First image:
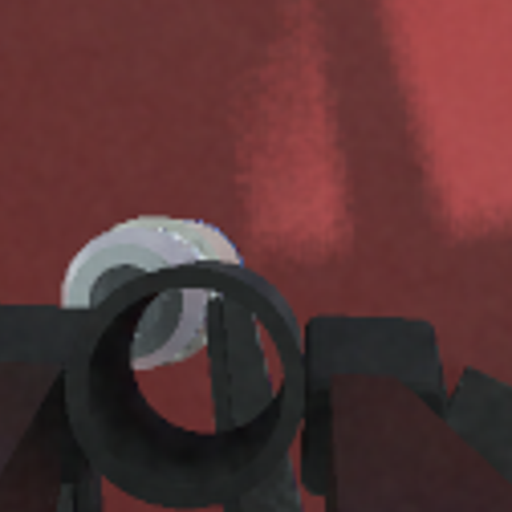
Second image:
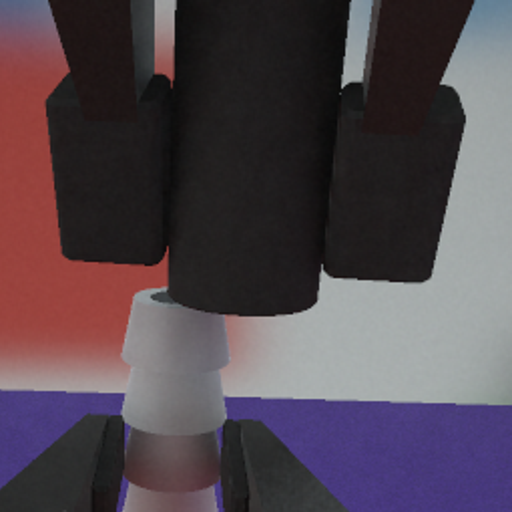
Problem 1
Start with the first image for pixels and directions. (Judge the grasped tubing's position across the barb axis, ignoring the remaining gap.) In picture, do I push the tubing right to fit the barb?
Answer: No

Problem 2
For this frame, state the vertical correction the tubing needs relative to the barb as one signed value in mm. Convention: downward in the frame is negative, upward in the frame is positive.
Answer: +4.3 mm

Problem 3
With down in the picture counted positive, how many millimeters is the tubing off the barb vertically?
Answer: 4.3 mm

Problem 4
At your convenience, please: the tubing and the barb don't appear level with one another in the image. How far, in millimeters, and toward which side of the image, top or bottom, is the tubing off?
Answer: Toward the bottom, 4.3 mm
